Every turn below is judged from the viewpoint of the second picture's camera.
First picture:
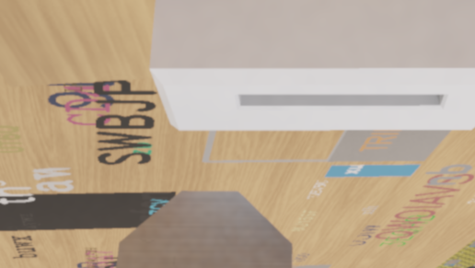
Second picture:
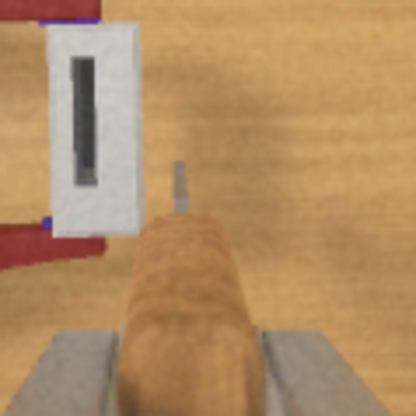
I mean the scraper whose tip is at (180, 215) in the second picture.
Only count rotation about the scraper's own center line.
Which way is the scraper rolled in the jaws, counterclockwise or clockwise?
Counterclockwise

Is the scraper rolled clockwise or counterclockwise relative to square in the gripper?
Counterclockwise
